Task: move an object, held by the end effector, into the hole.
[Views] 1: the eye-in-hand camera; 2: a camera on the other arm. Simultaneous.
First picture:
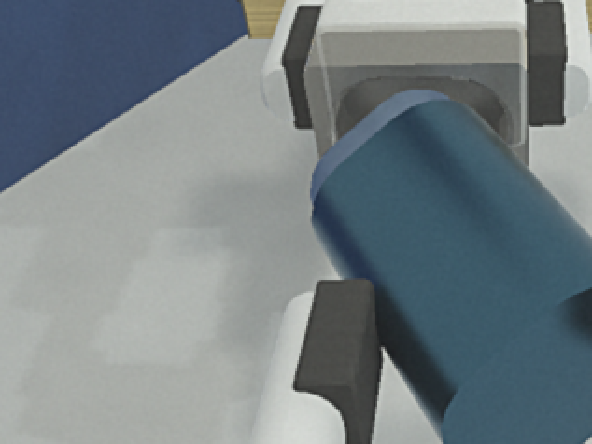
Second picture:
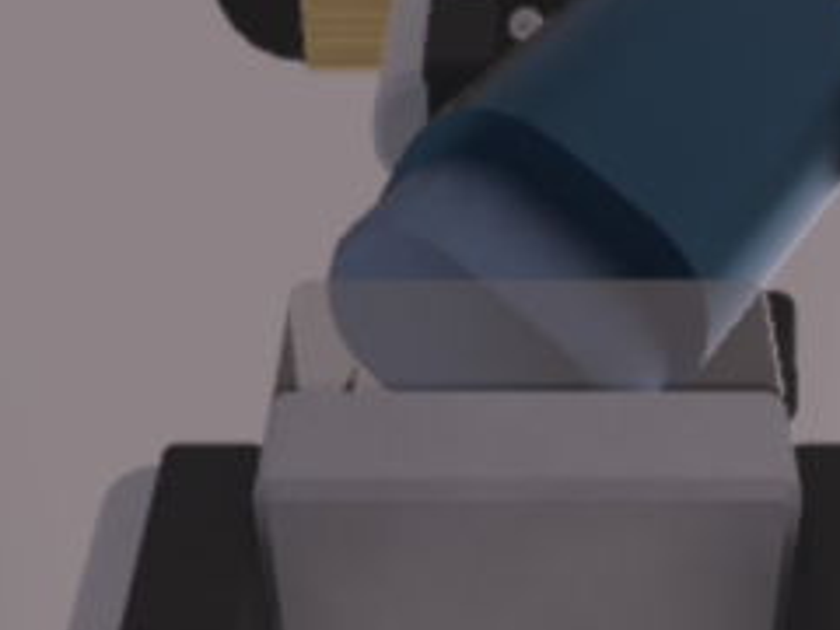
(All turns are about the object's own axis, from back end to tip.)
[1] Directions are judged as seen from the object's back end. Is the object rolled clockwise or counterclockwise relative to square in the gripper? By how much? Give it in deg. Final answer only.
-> Counterclockwise, 28°
